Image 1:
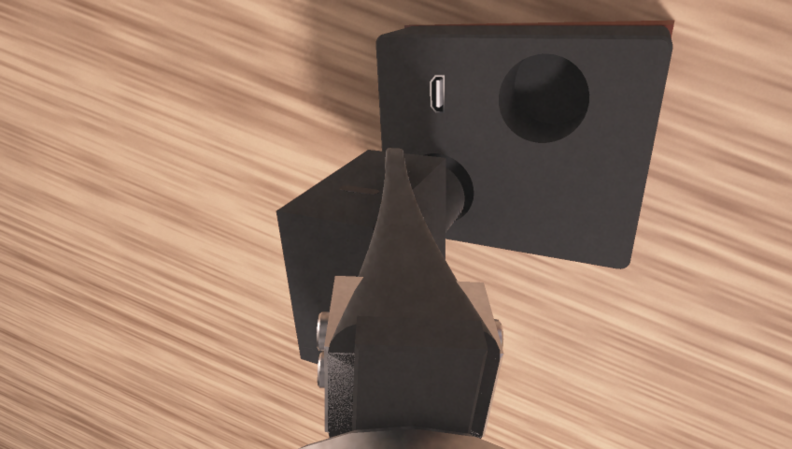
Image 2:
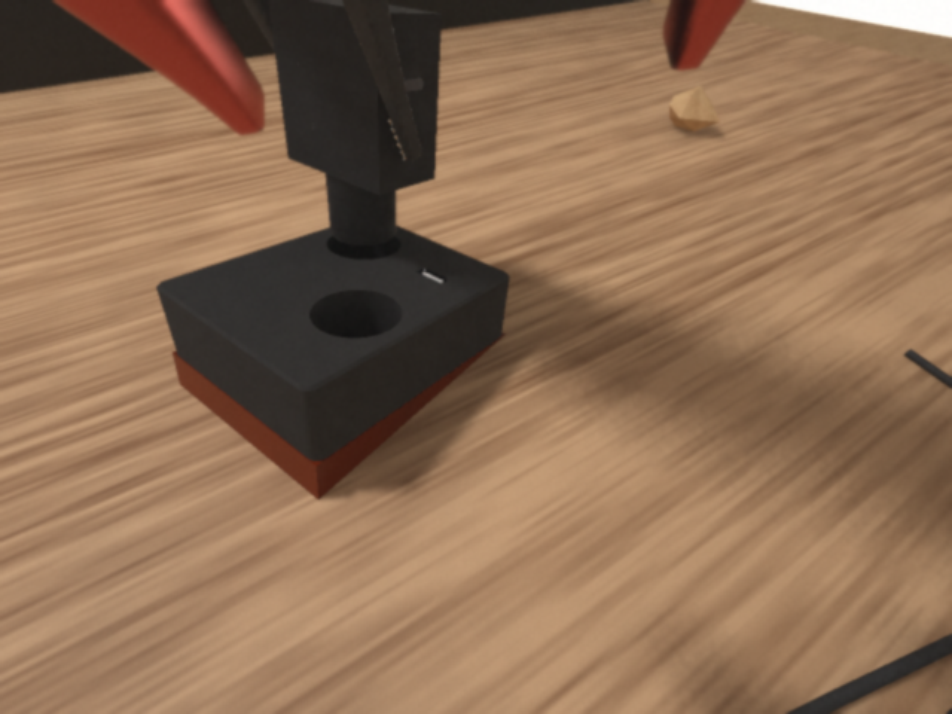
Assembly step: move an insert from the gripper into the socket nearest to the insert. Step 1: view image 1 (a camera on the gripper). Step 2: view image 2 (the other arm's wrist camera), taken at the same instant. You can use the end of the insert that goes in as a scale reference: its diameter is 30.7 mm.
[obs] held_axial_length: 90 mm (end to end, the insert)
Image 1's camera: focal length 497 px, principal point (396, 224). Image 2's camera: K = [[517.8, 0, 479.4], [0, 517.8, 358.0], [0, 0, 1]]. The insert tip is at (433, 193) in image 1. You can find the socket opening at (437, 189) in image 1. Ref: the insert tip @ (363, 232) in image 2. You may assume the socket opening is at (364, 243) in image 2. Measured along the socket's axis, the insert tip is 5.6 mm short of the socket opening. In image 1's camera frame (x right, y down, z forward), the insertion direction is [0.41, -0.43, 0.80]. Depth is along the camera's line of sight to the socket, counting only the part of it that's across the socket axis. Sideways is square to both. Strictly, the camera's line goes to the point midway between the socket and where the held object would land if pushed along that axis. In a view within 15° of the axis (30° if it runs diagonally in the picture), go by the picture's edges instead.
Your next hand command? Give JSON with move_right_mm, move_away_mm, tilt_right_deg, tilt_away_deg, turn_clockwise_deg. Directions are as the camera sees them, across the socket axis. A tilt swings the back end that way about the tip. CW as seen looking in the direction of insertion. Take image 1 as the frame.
{"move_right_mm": 0.0, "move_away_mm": 0.0, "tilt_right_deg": 0, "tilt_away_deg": 0, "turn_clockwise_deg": 0}
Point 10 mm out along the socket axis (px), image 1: (430, 197)
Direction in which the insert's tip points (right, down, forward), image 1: [0.41, -0.43, 0.80]
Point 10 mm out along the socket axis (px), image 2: (363, 223)
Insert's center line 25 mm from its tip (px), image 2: (361, 179)
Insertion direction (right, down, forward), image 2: [-0.09, 0.80, 0.60]
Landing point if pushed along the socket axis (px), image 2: (364, 243)
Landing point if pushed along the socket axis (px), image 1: (437, 189)
